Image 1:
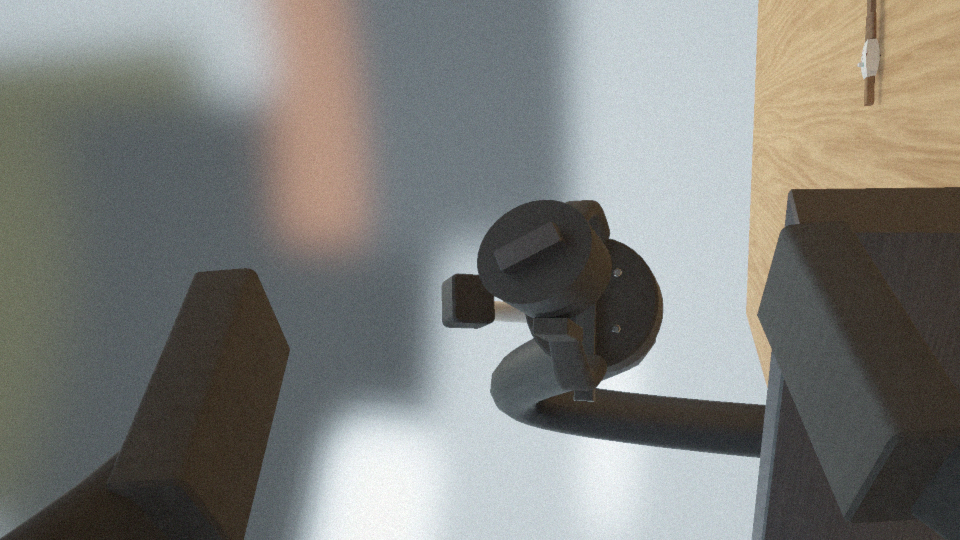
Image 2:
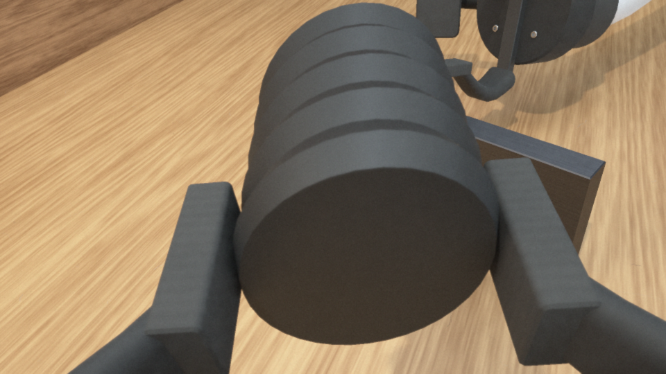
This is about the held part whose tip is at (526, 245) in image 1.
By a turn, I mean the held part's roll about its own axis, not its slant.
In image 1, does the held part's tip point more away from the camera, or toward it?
Toward
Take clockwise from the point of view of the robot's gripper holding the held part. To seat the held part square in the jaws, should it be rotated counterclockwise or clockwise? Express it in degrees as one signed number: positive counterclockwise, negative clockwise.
26.0
